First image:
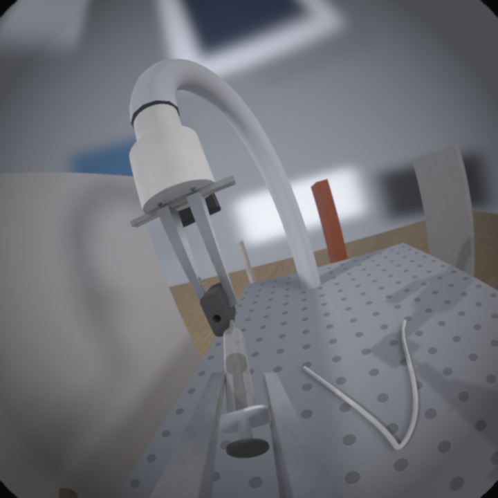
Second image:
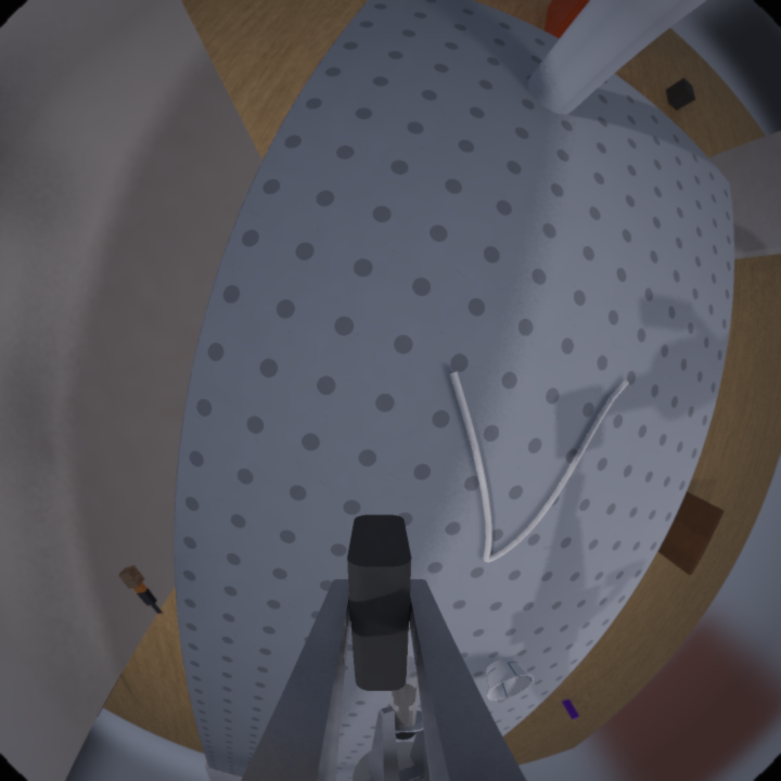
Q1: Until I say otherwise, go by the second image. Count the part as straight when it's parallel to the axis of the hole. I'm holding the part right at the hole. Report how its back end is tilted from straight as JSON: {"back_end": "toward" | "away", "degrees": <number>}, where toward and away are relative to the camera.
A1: {"back_end": "away", "degrees": 11}

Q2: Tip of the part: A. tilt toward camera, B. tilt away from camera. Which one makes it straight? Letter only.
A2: B

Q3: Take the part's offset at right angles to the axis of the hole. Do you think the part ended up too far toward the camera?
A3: No

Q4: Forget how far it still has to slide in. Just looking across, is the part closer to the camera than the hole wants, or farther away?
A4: farther away

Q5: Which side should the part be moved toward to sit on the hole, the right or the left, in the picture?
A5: left

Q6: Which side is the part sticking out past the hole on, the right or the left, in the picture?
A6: right

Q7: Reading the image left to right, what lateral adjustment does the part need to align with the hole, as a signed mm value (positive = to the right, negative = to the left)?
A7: -10.1 mm
